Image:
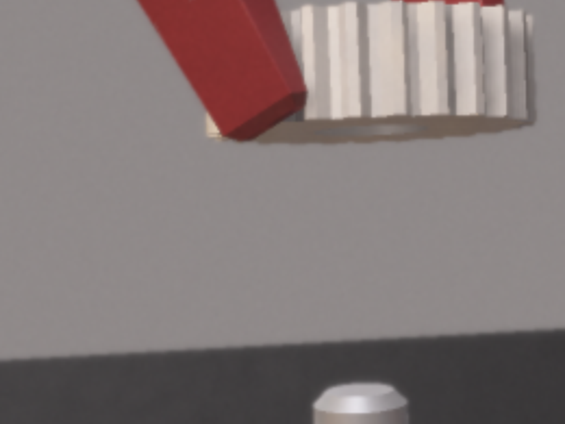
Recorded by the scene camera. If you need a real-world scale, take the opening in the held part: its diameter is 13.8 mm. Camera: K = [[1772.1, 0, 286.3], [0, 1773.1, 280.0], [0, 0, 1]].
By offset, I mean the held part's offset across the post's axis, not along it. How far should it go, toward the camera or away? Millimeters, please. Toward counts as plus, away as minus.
+4.5 mm
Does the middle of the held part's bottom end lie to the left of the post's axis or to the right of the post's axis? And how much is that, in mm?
2.7 mm right
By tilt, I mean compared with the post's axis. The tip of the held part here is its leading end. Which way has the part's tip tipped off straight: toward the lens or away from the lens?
Toward the lens, by 8°.
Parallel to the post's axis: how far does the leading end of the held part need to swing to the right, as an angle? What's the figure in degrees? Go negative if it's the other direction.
0
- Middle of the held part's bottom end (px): (370, 130)
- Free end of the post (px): (359, 390)
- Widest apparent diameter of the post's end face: 67 px
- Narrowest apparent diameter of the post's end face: 13 px
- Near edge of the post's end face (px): (359, 397)
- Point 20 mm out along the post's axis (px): (352, 221)
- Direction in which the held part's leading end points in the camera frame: [0.04, 1.00, 0.00]
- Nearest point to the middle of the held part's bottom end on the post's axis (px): (348, 133)
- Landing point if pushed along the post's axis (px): (381, 381)
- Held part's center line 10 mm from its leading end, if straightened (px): (367, 45)
